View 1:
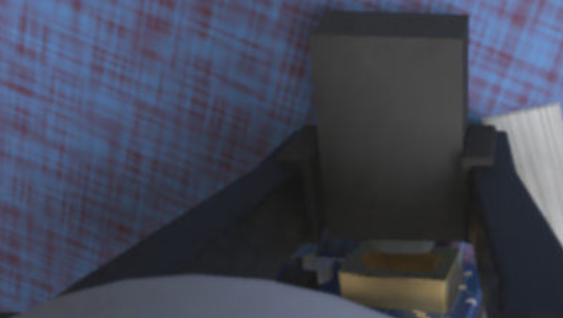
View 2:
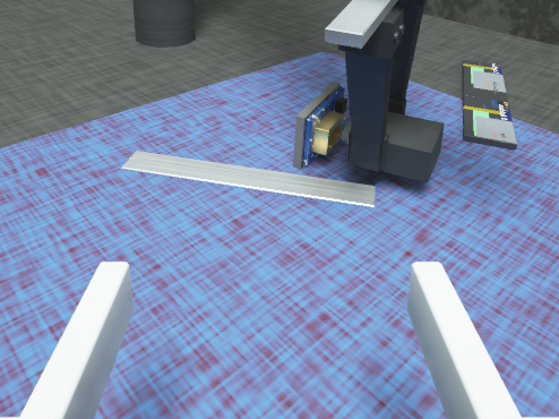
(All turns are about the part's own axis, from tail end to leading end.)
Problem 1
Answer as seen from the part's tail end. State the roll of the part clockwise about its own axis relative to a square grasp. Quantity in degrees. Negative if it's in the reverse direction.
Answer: 0
